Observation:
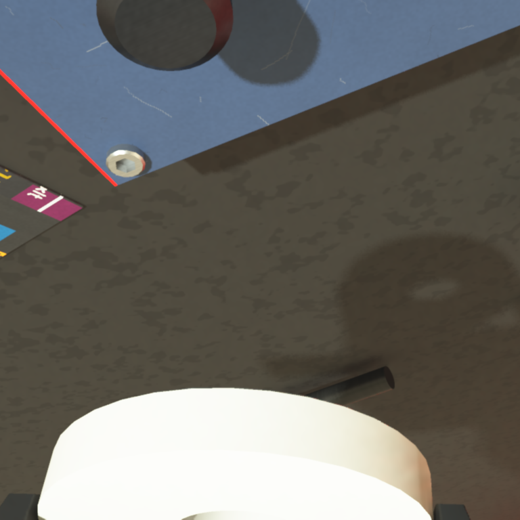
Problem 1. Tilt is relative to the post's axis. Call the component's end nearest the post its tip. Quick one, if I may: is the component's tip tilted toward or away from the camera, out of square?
Away

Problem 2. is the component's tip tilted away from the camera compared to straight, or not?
yes

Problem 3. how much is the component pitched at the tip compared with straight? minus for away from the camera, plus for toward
-3°

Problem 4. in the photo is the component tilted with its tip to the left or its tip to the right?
right

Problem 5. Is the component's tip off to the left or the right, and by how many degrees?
The right, 9°

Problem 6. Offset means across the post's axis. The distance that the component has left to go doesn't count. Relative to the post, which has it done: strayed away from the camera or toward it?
away

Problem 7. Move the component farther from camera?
No

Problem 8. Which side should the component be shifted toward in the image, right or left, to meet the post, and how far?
Left, 6.9 mm

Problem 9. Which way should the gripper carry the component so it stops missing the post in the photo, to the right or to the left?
It should carry it to the left.
